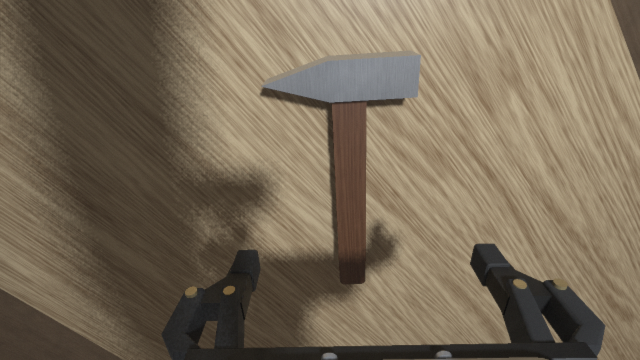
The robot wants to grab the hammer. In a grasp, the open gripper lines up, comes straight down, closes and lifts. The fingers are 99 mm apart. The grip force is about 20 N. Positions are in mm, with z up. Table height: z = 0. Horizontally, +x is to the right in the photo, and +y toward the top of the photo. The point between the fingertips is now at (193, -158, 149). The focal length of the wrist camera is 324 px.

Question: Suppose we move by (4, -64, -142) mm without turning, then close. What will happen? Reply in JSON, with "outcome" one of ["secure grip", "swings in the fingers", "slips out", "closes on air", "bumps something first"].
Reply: {"outcome": "swings in the fingers"}

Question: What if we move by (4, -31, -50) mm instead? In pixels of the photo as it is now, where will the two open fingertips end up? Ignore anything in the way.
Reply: (282, 244) and (435, 240)

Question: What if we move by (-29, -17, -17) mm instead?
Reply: (215, 261) and (398, 256)

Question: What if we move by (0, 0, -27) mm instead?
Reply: (268, 226) and (451, 221)
